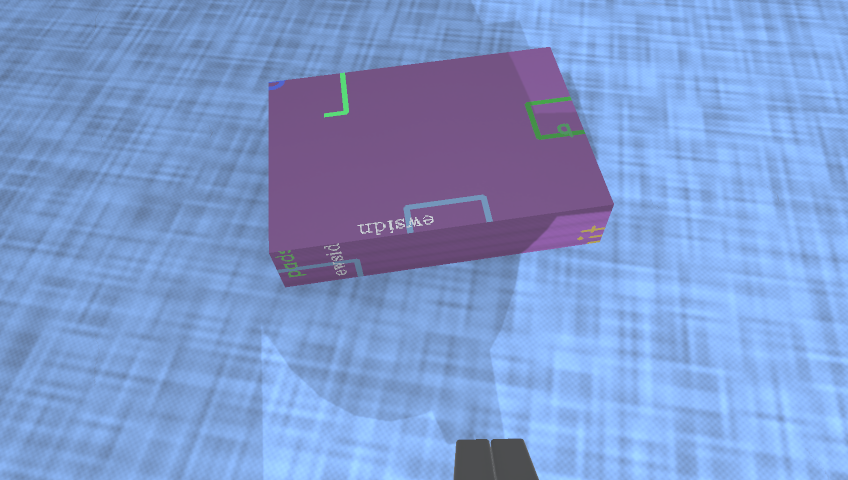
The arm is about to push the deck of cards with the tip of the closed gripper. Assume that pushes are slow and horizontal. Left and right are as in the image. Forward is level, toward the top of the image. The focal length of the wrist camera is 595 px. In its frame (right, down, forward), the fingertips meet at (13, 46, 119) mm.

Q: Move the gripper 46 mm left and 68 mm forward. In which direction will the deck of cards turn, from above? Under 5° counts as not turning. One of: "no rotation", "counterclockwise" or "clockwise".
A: clockwise
